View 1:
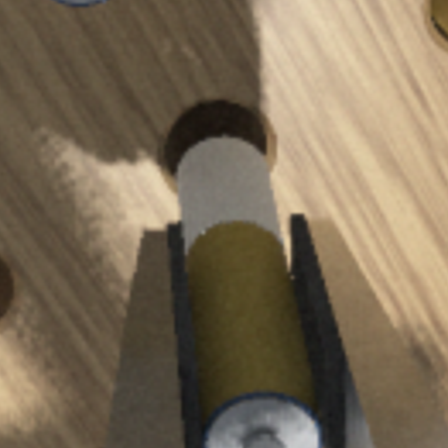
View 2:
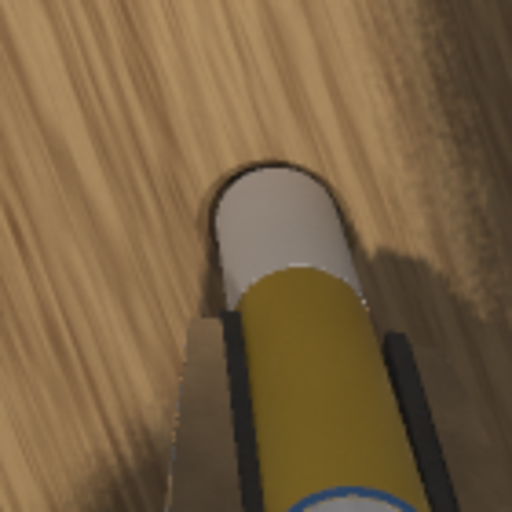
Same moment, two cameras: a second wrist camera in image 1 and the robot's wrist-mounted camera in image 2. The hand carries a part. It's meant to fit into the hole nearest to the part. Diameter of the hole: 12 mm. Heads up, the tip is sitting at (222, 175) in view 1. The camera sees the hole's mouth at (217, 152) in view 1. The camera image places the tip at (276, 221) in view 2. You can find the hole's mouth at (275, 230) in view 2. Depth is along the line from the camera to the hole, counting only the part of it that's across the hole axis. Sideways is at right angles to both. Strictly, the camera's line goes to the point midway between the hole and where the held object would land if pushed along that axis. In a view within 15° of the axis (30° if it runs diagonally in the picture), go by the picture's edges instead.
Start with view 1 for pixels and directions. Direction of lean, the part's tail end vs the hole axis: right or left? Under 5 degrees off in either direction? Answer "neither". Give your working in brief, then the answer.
Tip at (222, 175)
30 mm back along its center line: (247, 341)
If it were straight, that would be at (280, 319)
The difference has a component of 38.8 px left
At about 10.63 px/mm, that's 38.8 / 10.63 = 3.7 mm
Its tail end leans asin(3.7 / 30) = 7° that way, so its tip points right
Answer: Left
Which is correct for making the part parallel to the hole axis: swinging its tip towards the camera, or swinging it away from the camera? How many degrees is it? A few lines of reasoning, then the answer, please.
If it were straight, the part would be seen about 29° from end-on
It's seen about 31° from end-on
Its tail end leans 31 - 29 = 2° away from the camera, so its tip points towards the camera
Answer: Away, 2 degrees
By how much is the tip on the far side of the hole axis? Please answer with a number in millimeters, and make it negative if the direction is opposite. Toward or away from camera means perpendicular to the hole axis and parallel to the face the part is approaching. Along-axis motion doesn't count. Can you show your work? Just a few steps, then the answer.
View 1: tip at (222, 175), hole at (217, 152)
View 2: tip at (276, 221), hole at (275, 230)
Let g be the gap along the axis, d the offset away from view 1's camera, and s the offset to the right in view 1
s ≈ -0.5 mm
In view 1 it looks 2.6 mm out along the axis: 0.46 g + 0.89 d = 2.6
In view 2 it looks -0.8 mm out along the axis: 0.51 g - 0.85 d + 0.16 s = -0.8
Solving: g = 1.9 mm, d = 2.0 mm
Answer: +2.0
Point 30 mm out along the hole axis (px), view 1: (273, 289)
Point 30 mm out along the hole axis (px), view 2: (271, 453)
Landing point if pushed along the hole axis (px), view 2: (276, 210)
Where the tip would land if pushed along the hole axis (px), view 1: (219, 168)
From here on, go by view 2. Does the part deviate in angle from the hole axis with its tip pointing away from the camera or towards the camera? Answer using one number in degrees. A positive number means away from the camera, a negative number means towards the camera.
+3
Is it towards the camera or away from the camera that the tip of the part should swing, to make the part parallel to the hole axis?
Towards
